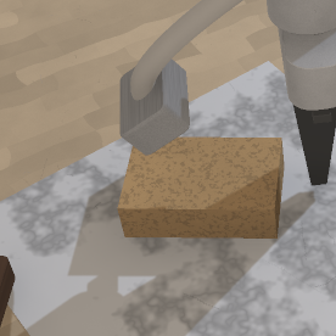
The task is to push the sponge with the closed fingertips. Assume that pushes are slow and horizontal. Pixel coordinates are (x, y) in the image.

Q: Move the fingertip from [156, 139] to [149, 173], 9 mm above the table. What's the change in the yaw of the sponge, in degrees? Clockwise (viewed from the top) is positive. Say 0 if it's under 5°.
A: -17
